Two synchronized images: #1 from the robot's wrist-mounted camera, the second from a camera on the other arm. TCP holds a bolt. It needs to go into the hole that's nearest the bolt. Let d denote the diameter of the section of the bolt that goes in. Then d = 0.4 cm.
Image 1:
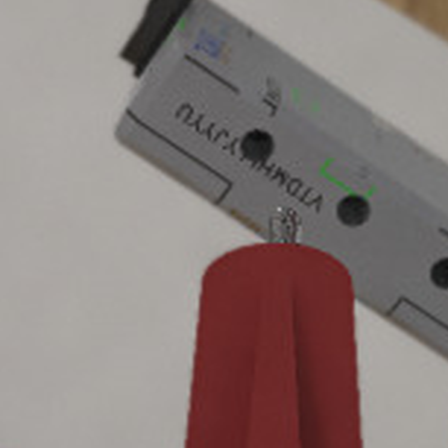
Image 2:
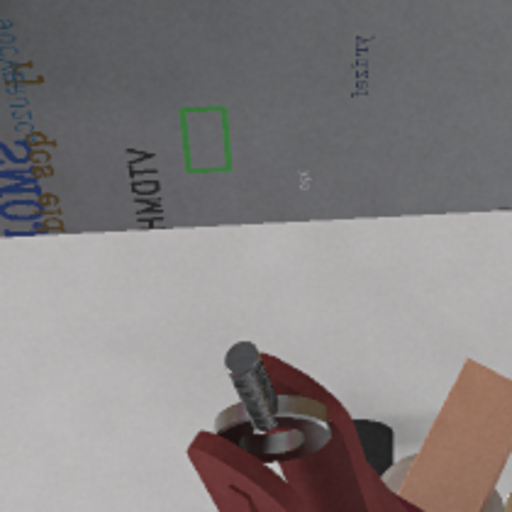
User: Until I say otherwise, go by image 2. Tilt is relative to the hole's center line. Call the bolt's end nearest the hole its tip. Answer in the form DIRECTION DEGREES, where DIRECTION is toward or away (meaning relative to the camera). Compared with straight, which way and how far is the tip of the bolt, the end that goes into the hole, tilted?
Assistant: toward 9
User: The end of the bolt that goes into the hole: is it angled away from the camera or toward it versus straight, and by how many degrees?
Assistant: Toward the camera, 9°
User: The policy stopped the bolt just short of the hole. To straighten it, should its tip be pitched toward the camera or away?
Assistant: Its tip should be pitched away from the camera.
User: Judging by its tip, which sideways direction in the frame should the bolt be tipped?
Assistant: Right
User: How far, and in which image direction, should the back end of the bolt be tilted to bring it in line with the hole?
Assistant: 9° to the left
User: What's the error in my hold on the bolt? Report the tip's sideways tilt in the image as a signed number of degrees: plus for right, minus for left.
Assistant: -9°
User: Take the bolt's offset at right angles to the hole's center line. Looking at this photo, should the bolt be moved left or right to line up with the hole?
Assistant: It should be moved left.
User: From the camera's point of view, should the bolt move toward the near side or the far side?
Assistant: Toward the far side.
